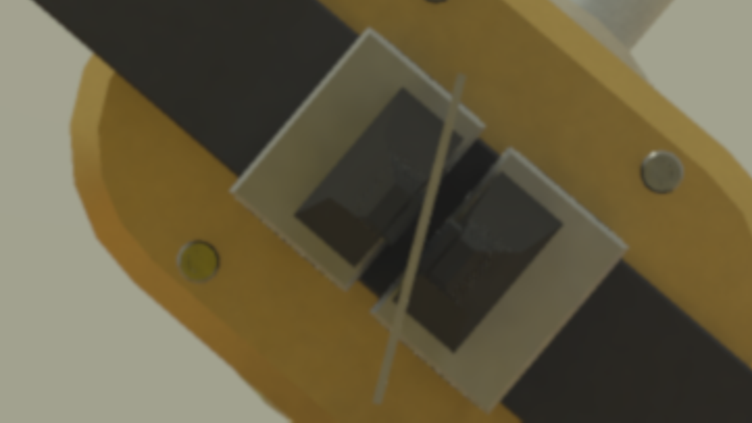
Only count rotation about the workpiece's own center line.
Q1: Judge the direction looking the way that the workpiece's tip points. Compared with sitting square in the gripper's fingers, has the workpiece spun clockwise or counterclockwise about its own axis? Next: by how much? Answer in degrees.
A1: clockwise, 26°
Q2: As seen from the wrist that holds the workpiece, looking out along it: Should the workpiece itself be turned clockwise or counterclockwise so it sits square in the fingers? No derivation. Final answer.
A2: counterclockwise
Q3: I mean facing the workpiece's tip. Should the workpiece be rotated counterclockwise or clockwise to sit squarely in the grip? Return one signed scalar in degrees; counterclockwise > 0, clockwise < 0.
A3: -26
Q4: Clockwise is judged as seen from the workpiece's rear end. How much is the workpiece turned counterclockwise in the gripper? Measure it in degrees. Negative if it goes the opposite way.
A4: -26
